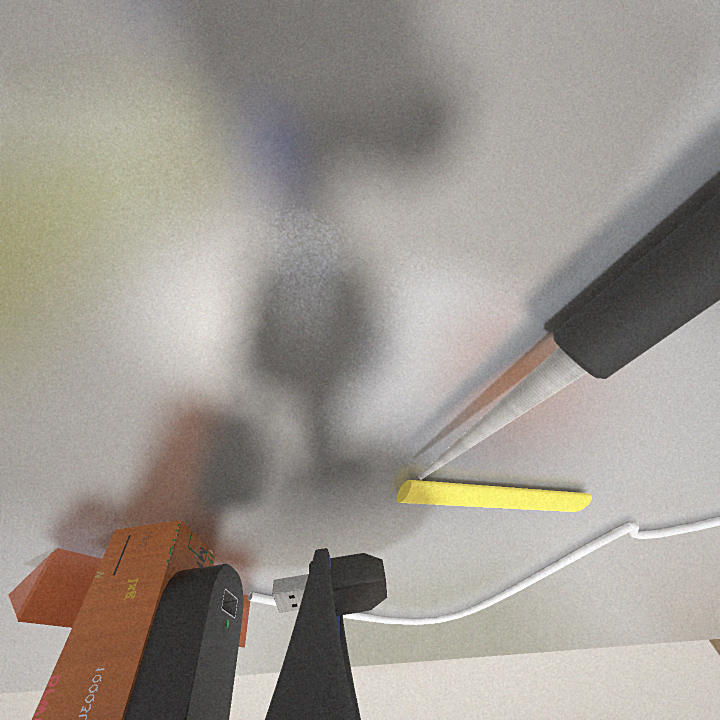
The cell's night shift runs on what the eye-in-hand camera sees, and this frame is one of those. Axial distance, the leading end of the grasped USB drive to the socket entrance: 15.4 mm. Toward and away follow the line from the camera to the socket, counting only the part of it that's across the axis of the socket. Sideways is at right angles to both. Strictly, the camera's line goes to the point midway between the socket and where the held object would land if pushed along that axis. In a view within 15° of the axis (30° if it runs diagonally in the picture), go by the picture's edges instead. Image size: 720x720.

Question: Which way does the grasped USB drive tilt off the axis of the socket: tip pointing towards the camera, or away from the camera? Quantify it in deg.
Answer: towards, 2 degrees
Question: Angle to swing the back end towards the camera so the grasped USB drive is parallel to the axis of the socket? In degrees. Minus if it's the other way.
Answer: +2
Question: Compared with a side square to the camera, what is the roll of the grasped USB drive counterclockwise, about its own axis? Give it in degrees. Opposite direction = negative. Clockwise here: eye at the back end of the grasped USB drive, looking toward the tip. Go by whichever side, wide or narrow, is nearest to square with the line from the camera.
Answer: -28
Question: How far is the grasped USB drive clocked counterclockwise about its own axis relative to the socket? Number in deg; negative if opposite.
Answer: -13
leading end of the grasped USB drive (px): (276, 596)
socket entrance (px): (229, 603)
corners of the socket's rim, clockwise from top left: (224, 589), (237, 599), (234, 617), (221, 608)
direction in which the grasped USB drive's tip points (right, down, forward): [-0.99, 0.12, -0.07]
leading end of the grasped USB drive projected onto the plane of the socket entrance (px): (229, 603)
